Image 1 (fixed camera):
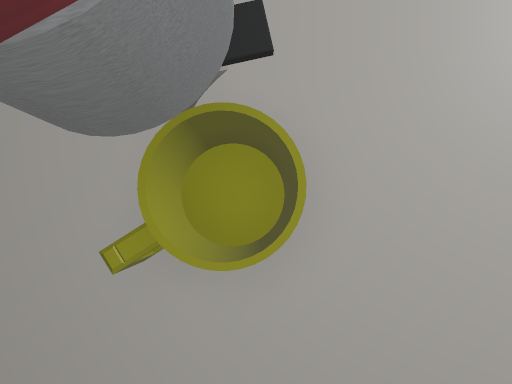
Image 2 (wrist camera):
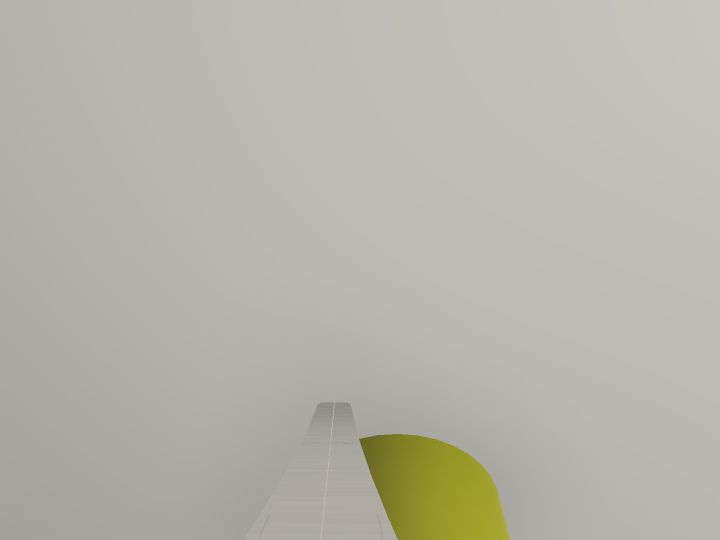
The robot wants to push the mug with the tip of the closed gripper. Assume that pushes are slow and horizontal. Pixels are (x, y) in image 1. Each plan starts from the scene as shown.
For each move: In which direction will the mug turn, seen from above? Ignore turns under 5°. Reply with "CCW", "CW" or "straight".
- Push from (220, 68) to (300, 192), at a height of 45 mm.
CW
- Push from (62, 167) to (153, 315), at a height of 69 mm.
CCW
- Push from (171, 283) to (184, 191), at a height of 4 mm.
CW
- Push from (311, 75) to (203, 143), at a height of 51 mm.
CCW
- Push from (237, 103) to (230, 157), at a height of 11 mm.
straight
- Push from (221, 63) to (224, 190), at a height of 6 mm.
straight
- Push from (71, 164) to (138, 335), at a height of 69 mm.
CCW
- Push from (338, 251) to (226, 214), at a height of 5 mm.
CW
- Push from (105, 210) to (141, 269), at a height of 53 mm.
CCW
